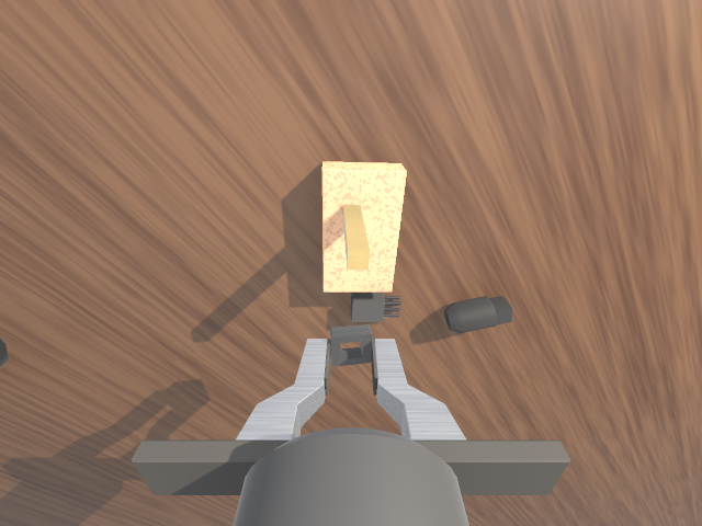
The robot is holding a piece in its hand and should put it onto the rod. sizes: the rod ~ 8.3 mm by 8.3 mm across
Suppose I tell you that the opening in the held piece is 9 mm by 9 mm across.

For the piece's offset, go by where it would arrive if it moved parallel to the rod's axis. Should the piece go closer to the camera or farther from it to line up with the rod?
Closer

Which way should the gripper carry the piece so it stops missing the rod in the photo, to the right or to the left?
It should carry it to the right.

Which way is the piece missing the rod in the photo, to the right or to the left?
It's missing it to the left.

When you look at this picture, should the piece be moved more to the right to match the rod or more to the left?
right

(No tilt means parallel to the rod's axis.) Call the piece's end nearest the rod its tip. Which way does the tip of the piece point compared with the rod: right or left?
Left
